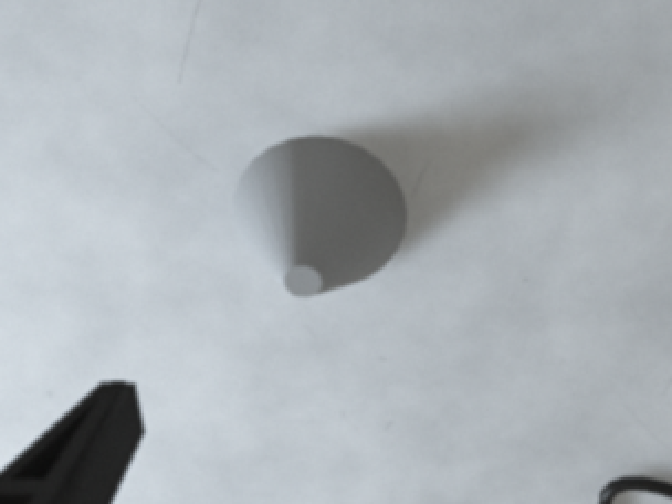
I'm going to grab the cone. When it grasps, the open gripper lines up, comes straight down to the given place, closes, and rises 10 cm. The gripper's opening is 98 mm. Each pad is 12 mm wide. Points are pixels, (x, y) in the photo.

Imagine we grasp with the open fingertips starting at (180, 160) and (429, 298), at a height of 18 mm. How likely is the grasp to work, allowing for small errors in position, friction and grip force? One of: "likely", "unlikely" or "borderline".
borderline
